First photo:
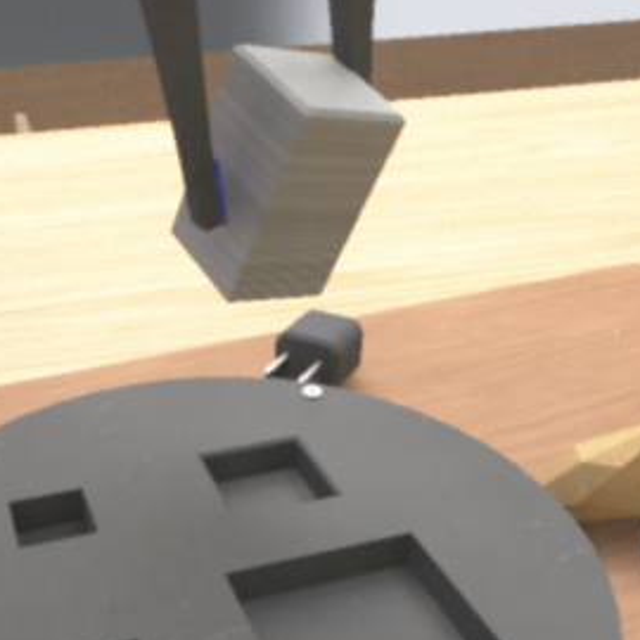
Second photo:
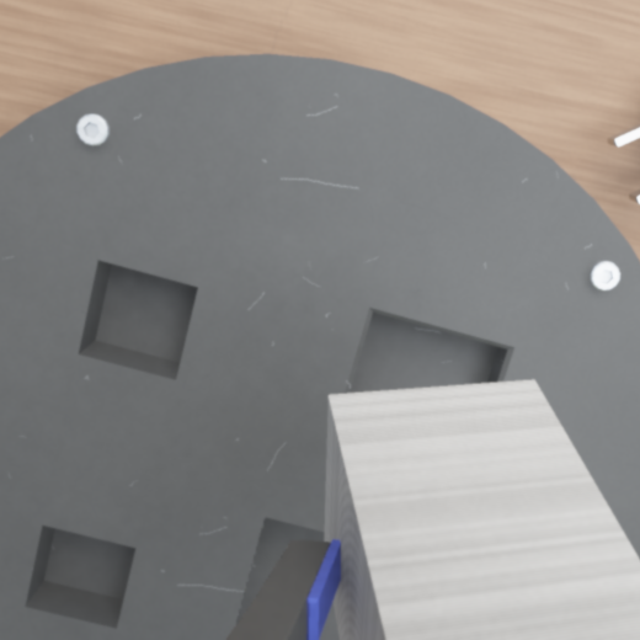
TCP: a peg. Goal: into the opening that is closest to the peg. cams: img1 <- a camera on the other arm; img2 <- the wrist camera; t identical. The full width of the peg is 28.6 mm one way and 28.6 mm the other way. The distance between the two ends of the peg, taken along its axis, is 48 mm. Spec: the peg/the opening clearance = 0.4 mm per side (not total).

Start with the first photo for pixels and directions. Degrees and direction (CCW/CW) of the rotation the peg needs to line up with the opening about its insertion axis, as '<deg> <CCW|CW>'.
14 CW
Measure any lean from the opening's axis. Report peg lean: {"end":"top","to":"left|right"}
{"end":"top","to":"right"}
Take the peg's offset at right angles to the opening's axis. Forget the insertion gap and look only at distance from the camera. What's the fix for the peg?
Move it toward the camera.
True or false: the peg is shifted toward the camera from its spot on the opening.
False
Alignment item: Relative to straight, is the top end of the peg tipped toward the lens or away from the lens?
The top end is tipped 8° toward the lens.
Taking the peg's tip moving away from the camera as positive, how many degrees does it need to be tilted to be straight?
-8°
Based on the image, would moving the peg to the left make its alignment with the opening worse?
Yes
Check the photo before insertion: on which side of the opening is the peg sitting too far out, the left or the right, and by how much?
The left, 7.4 mm
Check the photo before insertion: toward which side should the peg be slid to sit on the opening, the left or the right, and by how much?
The right, 7.4 mm
